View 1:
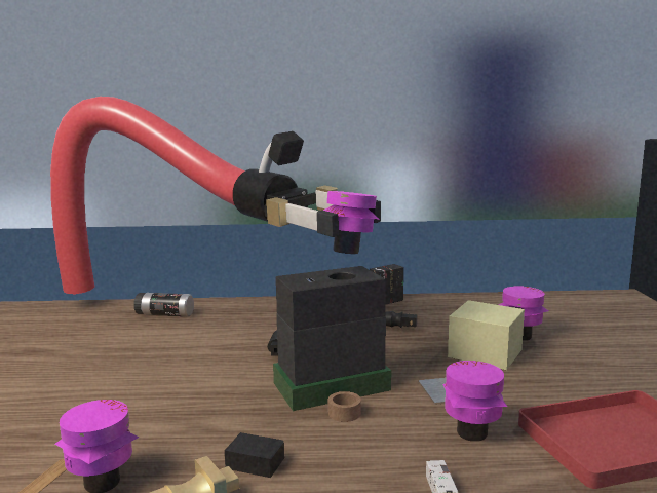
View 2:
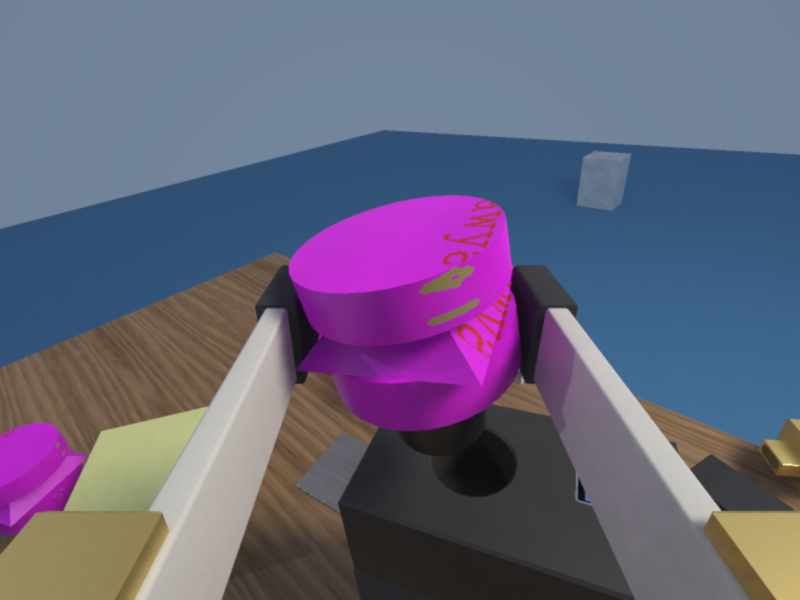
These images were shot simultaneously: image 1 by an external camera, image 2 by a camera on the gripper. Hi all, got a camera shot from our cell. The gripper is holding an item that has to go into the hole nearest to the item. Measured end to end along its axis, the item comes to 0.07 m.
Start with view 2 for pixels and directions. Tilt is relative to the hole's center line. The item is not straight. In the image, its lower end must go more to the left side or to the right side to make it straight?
left
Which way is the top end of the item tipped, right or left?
It's tipped left.
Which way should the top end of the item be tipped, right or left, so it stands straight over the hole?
It should be tipped right.
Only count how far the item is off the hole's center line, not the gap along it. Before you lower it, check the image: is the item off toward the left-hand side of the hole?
Yes
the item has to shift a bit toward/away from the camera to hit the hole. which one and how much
away, 6 mm
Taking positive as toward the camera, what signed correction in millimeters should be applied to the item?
-6 mm
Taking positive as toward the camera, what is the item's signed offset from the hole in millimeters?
+6 mm
